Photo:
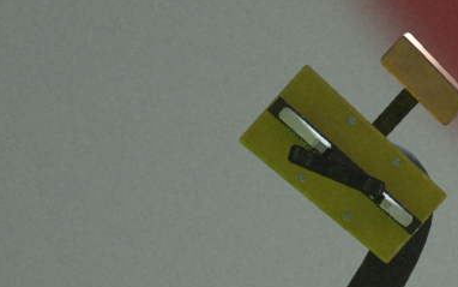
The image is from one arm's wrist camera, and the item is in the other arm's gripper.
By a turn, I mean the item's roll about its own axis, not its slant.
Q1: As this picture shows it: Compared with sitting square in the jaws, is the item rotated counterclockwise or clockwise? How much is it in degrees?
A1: Counterclockwise, 20 degrees

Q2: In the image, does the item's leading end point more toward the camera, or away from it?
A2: Toward
